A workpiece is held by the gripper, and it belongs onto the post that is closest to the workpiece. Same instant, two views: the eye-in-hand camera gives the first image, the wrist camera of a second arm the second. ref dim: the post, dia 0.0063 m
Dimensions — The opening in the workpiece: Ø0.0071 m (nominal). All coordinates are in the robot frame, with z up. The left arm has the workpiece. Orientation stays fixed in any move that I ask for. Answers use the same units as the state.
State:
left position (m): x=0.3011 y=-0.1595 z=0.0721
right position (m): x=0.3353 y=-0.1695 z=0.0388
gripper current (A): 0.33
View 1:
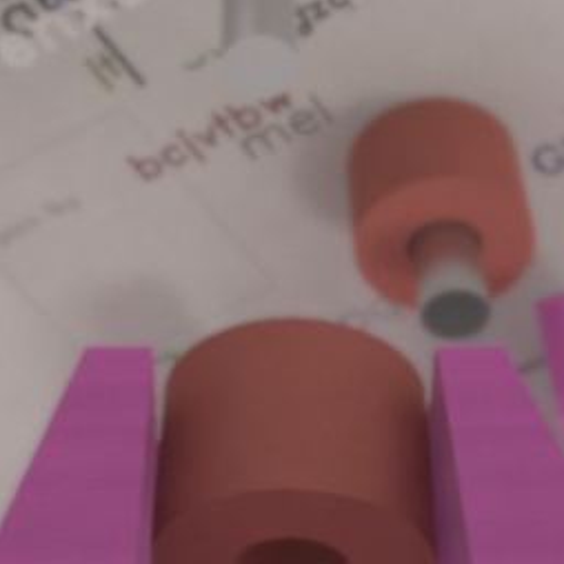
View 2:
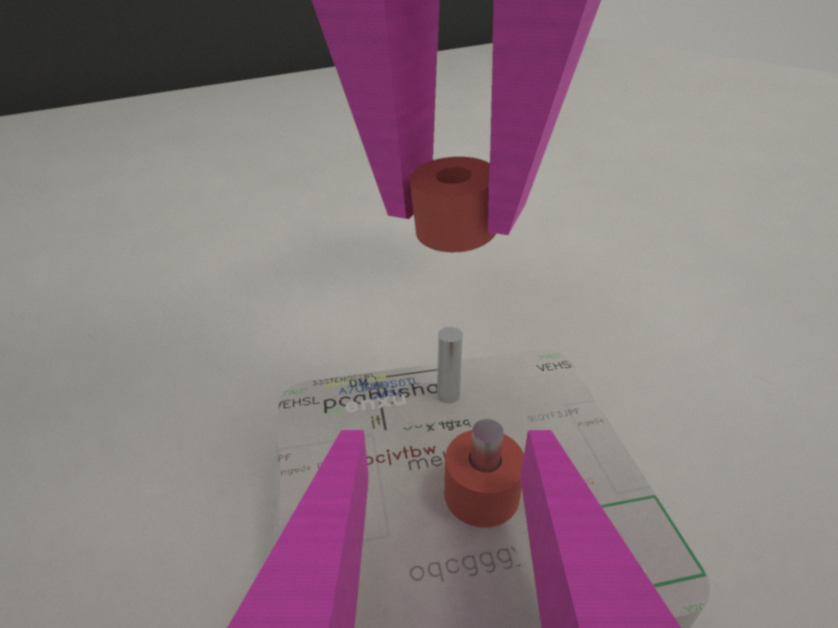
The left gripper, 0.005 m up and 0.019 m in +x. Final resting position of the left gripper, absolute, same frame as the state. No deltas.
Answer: x=0.3201 y=-0.1595 z=0.0771
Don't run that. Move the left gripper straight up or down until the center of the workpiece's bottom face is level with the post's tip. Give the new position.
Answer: x=0.3011 y=-0.1595 z=0.0411
